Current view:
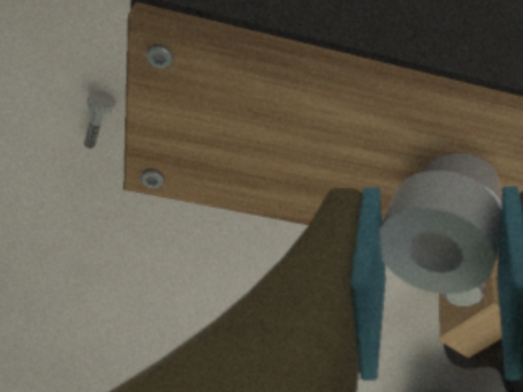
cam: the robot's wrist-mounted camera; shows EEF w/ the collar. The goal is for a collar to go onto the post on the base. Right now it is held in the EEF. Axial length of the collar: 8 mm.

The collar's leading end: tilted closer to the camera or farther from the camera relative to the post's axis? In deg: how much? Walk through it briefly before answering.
Leading end at (446, 213)
10 mm back along its center line: (431, 264)
If it were straight, that would be at (449, 266)
The difference has a component of 0.7 px closer to the camera
At about 5.22 px/mm, that's 0.7 / 5.22 = 0.1 mm
Its back end leans asin(0.1 / 10) = 1° that way, so its leading end points farther from the camera
Answer: Farther, 1°

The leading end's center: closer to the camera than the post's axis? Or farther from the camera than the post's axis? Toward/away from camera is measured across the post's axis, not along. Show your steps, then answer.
Leading end at (446, 213), post at (464, 295)
Gap along the axis ≈ 2.4 mm
Pushed straight on, it lands at (446, 201)
Its miss has a component of 93.6 px closer to the camera
Scale that way ≈ 4.53 px/mm
Offset = 93.6 / 4.53 = 20.7 mm
Answer: Closer

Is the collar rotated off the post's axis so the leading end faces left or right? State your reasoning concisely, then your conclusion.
Leading end at (446, 213)
10 mm back along its center line: (431, 264)
If it were straight, that would be at (449, 266)
The difference has a component of 17.2 px left
At about 7.64 px/mm, that's 17.2 / 7.64 = 2.3 mm
Its back end leans asin(2.3 / 10) = 13° that way, so its leading end points right
Answer: Right
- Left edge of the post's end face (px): (446, 296)
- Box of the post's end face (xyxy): [446, 283, 481, 306]
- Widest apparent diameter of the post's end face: 35 px
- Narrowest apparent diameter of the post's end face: 23 px
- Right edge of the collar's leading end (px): (503, 219)
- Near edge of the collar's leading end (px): (444, 169)
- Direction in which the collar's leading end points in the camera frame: [0.20, -0.63, 0.75]
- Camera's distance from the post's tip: 11.9 cm
